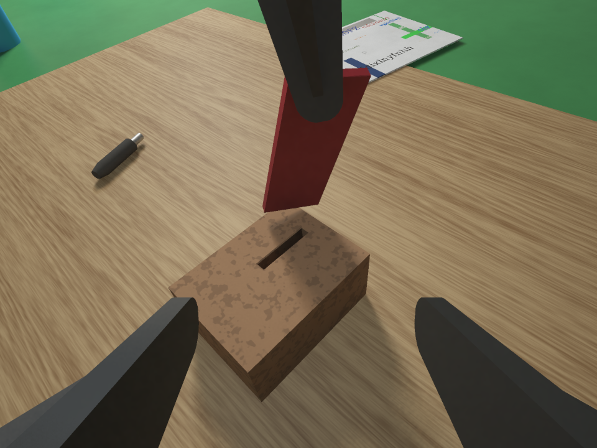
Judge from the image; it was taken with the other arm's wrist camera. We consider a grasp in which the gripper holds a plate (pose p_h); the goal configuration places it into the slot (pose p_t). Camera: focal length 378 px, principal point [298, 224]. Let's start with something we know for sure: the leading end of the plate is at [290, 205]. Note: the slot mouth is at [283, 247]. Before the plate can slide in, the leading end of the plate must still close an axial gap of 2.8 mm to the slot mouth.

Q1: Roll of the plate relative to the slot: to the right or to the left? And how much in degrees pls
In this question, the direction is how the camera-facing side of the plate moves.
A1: 29.0° left

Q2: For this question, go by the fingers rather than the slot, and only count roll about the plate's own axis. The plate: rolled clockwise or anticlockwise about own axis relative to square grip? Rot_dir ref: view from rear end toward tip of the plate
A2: anticlockwise

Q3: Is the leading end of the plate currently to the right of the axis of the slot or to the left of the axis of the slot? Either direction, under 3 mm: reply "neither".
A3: right

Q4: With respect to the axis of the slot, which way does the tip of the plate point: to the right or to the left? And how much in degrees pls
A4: 12.5° left

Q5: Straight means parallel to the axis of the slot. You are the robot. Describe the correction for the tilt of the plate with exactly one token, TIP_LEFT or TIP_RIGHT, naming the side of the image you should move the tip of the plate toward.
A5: TIP_RIGHT

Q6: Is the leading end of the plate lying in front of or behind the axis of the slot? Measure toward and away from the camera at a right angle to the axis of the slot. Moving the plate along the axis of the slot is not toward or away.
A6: behind

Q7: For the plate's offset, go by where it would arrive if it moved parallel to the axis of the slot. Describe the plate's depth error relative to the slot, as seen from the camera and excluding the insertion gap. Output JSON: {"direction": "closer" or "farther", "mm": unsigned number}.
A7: {"direction": "farther", "mm": 21.5}

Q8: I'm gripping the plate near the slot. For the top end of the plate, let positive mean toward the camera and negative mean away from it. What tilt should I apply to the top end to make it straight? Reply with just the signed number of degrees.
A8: -14.7

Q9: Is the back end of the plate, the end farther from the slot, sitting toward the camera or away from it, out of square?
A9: Toward the camera
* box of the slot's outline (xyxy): [257, 227, 308, 269]
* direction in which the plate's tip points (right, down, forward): [-0.17, 0.48, 0.86]
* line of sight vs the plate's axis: 33.1°
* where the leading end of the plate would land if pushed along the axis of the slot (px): [291, 209]
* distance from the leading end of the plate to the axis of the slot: 22.3 mm
